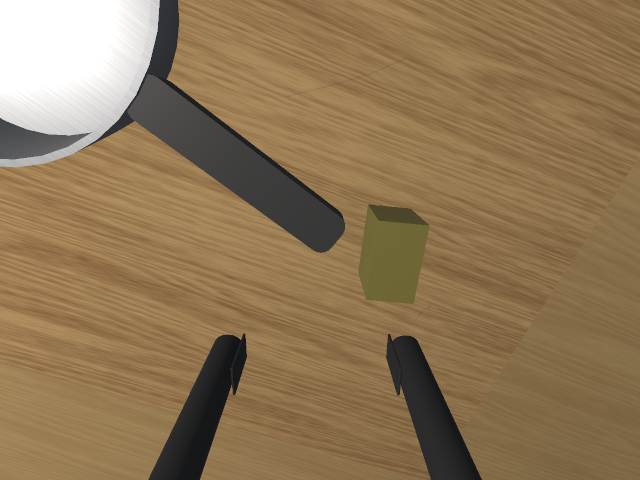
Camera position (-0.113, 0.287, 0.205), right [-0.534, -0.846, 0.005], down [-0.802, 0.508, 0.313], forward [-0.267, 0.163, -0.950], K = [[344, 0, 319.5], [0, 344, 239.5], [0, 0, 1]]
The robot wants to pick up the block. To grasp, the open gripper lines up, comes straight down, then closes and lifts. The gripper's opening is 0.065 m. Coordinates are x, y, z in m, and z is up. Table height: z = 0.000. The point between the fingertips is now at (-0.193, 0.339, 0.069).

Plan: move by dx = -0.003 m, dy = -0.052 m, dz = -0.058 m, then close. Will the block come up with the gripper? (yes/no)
yes
